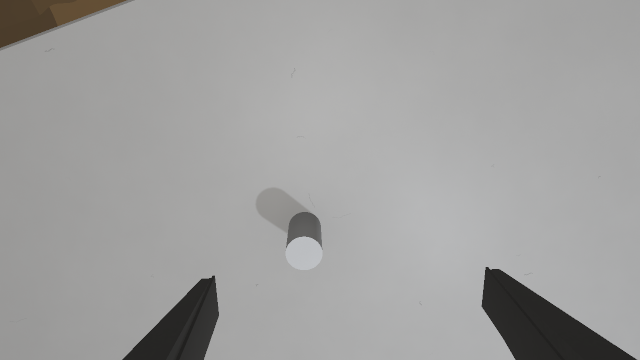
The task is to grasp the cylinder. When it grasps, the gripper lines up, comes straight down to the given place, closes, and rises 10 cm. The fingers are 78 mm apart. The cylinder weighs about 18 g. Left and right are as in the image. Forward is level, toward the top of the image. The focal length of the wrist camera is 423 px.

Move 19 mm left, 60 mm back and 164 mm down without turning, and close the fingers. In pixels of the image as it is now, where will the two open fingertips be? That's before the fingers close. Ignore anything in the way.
[244, 242] and [355, 239]

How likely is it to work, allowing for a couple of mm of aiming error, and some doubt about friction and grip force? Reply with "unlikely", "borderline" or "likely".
likely
